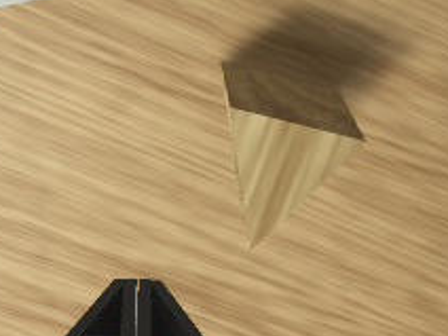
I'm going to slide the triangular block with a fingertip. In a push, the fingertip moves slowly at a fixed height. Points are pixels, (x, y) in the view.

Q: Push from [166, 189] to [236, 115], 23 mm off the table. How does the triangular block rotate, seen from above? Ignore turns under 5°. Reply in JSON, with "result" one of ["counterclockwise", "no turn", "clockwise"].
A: {"result": "clockwise"}
